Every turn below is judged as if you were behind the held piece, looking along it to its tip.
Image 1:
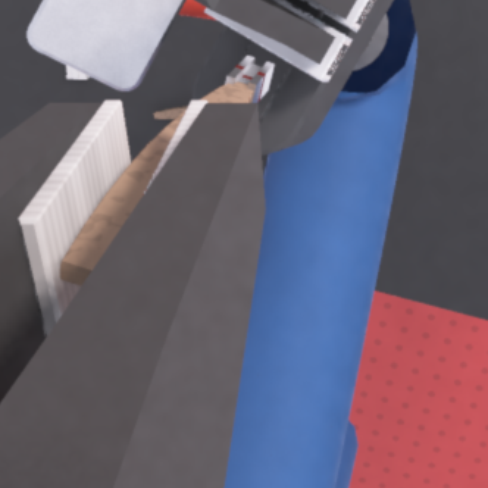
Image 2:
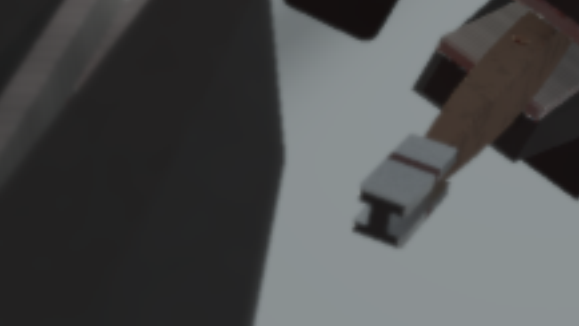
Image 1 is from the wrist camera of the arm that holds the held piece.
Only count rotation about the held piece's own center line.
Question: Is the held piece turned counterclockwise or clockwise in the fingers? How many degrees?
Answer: 16° clockwise
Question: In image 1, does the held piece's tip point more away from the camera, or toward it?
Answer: away
